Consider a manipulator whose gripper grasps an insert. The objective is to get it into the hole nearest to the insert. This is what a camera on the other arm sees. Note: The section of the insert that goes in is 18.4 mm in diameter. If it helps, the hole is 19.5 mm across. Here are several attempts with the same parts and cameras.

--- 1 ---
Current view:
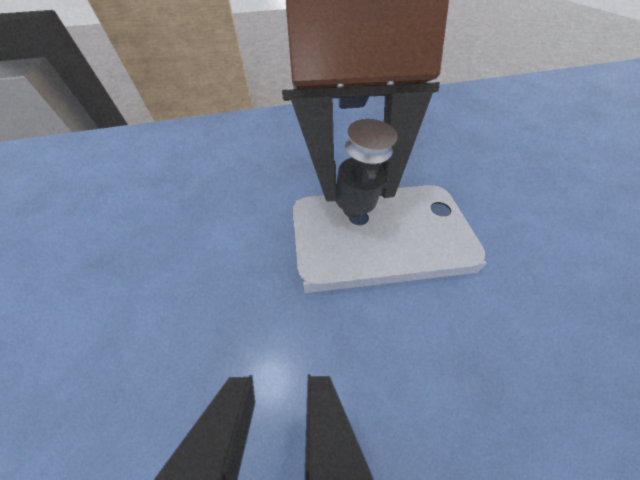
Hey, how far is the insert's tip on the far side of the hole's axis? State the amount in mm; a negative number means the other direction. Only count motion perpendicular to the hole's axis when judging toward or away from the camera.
1

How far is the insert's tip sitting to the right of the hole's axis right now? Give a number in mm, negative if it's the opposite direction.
-7

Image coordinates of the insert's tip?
[352, 210]

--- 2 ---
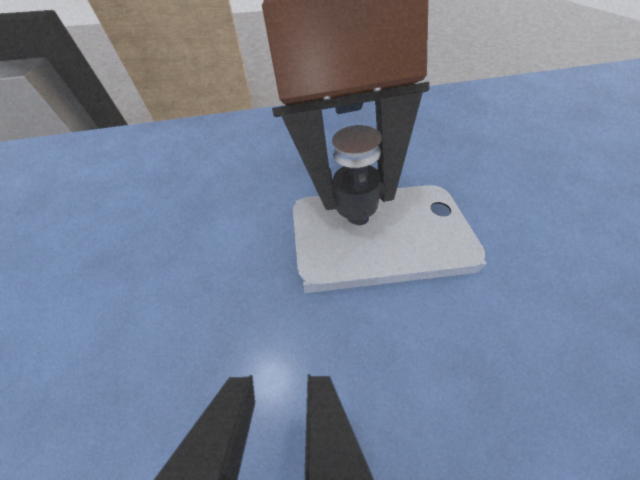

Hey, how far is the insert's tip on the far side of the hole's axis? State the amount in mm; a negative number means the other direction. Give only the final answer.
-2

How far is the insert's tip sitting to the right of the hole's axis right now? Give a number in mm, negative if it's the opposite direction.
-2

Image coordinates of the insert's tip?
[356, 217]

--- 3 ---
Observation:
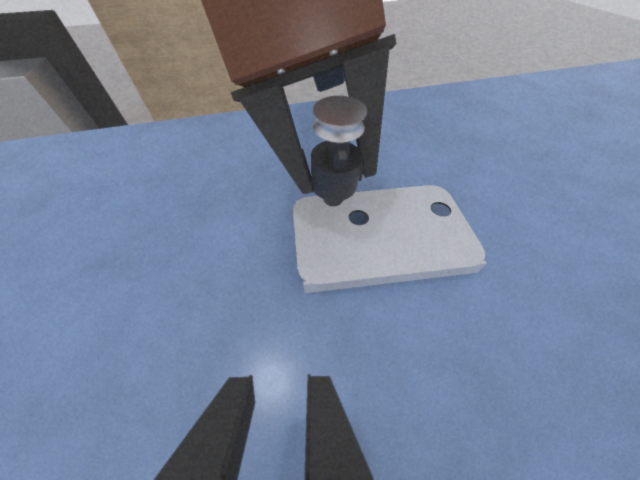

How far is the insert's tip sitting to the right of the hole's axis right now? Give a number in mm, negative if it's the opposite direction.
-25

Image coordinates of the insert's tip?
[333, 199]

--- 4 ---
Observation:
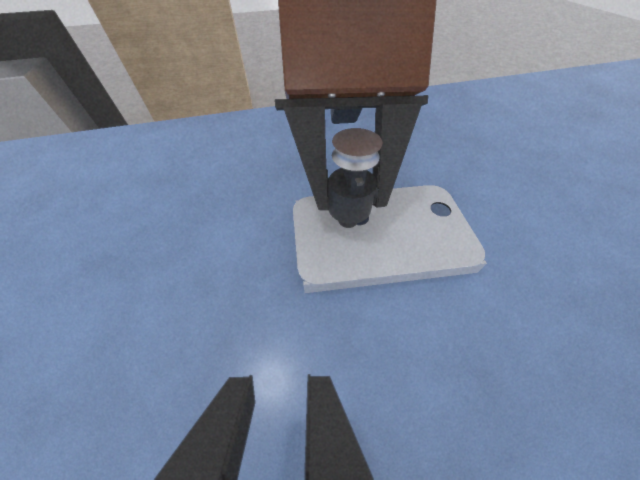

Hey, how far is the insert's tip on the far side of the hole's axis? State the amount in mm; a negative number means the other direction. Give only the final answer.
-8

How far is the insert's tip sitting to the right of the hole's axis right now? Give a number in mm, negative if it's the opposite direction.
-10

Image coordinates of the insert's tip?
[347, 220]

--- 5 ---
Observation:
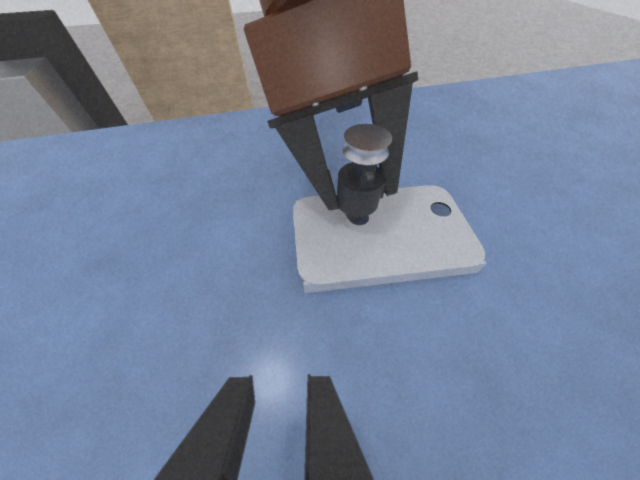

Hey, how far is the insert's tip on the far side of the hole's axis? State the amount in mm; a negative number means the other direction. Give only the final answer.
2

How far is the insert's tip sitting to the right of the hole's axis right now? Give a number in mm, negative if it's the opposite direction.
-4

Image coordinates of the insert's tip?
[355, 214]

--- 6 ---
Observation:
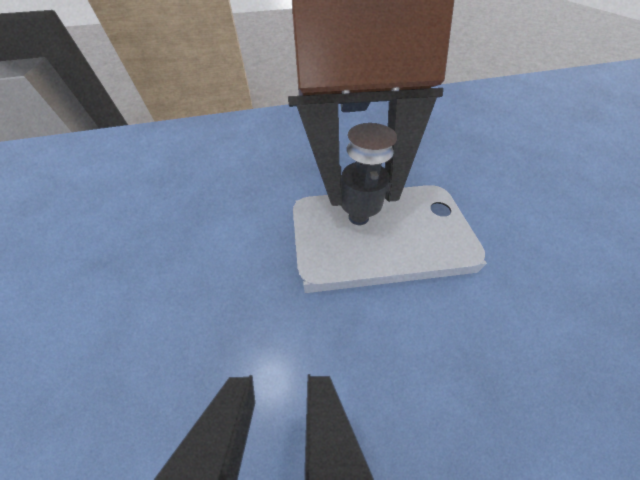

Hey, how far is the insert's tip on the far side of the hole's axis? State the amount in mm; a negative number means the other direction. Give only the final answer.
0

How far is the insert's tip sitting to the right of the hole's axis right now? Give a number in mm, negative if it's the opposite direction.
0

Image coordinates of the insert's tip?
[359, 215]

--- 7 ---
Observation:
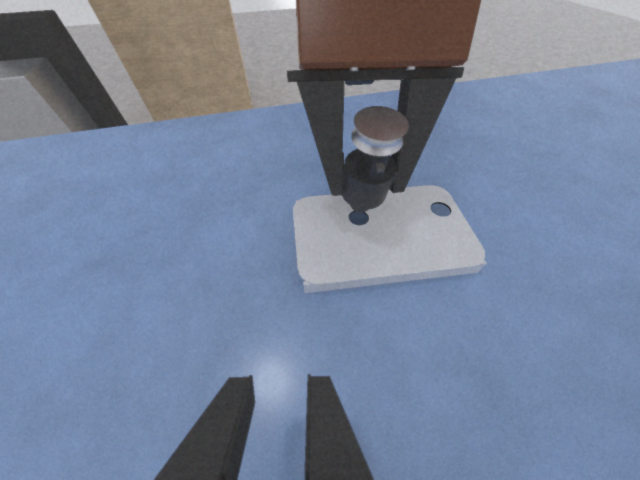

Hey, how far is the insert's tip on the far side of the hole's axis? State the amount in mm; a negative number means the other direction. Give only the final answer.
-2

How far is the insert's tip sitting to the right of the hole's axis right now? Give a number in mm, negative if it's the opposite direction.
-1

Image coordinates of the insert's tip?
[359, 204]

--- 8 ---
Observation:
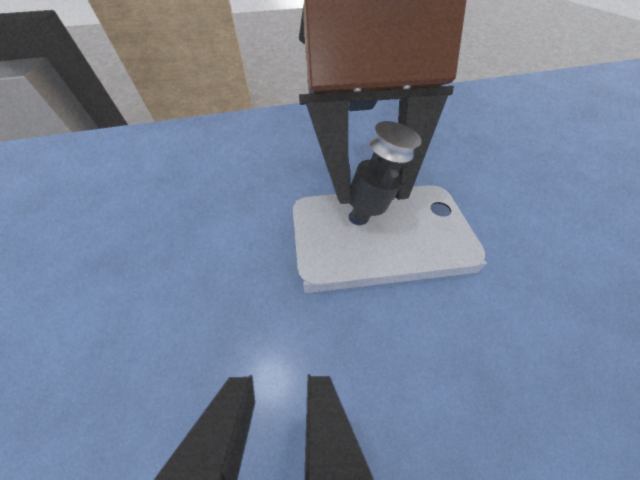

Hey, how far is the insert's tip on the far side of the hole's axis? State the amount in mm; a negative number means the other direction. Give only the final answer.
2

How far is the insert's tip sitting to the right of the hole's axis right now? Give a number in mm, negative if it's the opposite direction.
2

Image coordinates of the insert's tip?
[361, 213]
